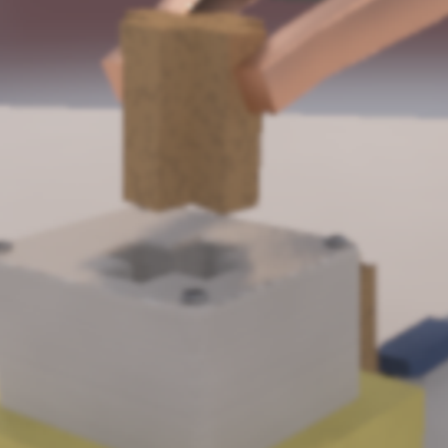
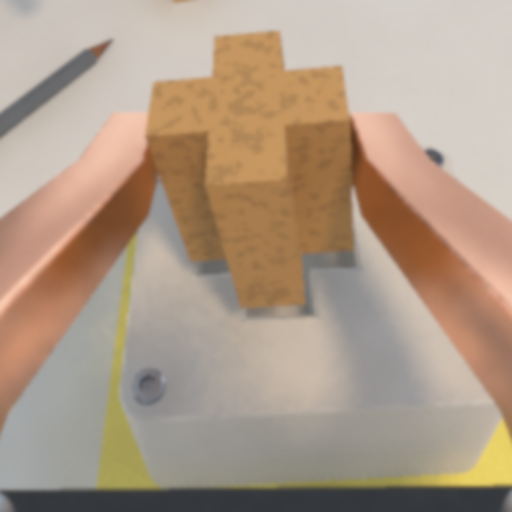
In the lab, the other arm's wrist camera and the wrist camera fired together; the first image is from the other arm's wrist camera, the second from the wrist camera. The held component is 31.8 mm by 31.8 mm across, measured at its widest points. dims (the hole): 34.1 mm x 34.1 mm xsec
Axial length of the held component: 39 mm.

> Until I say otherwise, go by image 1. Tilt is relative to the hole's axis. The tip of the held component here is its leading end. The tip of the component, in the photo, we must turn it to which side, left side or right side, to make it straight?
right

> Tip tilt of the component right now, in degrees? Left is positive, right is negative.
+5°

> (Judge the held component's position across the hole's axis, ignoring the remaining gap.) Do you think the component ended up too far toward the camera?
No

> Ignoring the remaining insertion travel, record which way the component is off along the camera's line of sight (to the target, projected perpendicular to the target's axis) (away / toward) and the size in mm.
Away, 3.6 mm

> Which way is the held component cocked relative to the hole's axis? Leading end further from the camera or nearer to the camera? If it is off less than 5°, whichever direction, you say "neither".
neither

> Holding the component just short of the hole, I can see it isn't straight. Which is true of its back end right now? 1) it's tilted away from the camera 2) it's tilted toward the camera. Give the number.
2

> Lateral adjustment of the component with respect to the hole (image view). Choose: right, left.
Left
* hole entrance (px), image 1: (173, 257)
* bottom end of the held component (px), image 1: (191, 195)
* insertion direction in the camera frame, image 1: [0.01, 0.91, 0.41]
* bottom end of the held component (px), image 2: (271, 229)
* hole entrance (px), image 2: (275, 239)
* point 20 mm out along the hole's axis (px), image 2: (274, 183)
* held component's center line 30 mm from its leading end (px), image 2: (252, 133)
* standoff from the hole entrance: 13.6 mm
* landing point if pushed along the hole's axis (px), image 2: (271, 265)
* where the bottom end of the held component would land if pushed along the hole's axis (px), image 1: (195, 252)

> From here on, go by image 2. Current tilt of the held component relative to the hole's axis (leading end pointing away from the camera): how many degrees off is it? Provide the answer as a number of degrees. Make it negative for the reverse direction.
2

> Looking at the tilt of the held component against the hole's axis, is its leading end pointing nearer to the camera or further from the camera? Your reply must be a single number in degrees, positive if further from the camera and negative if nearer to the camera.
2
